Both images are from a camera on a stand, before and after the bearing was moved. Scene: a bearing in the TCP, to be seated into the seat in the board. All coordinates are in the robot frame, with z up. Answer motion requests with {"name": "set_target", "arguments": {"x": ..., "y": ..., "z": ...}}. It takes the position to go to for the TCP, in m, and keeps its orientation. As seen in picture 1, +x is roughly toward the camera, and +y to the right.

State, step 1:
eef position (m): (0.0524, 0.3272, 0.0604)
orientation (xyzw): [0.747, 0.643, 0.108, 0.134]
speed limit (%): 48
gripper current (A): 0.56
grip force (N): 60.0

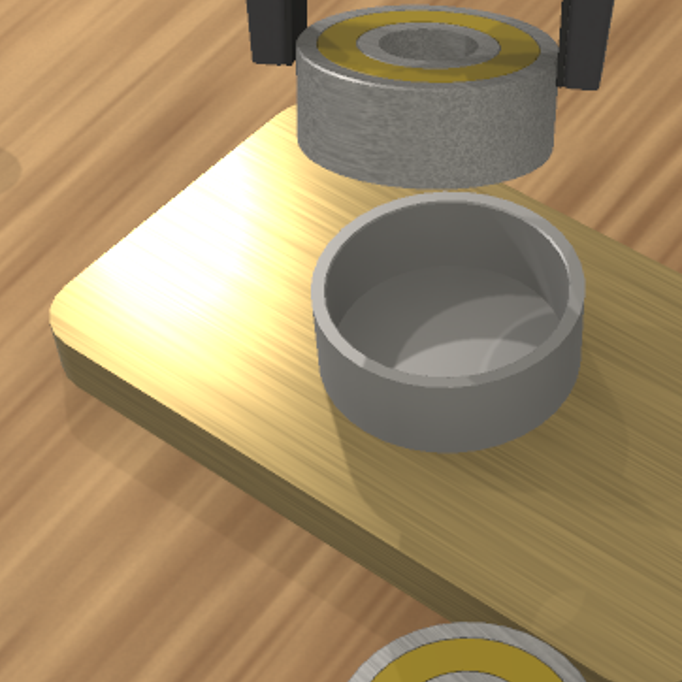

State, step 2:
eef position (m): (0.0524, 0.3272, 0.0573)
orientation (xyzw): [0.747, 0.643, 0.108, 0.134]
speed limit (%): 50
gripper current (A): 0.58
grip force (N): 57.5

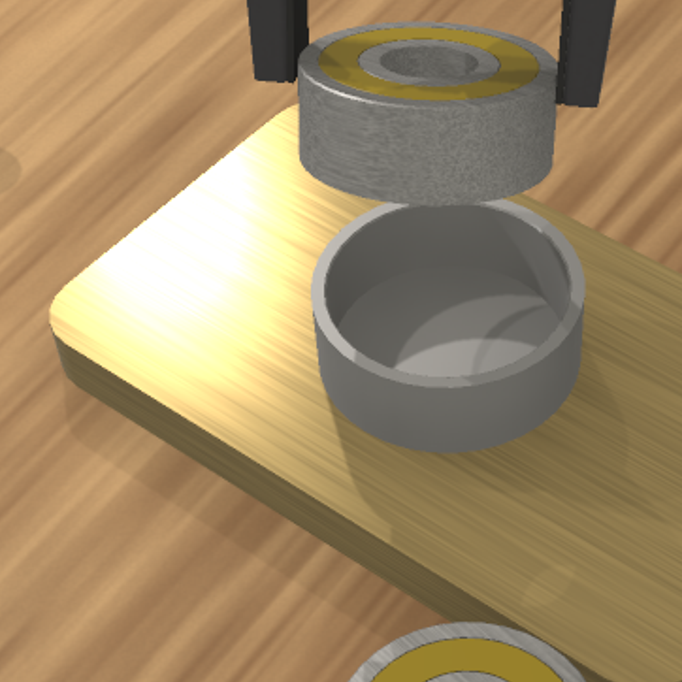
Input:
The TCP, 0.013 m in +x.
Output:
{"name": "set_target", "arguments": {"x": 0.0654, "y": 0.3272, "z": 0.0573}}
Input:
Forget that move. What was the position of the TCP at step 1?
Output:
(0.0524, 0.3272, 0.0604)
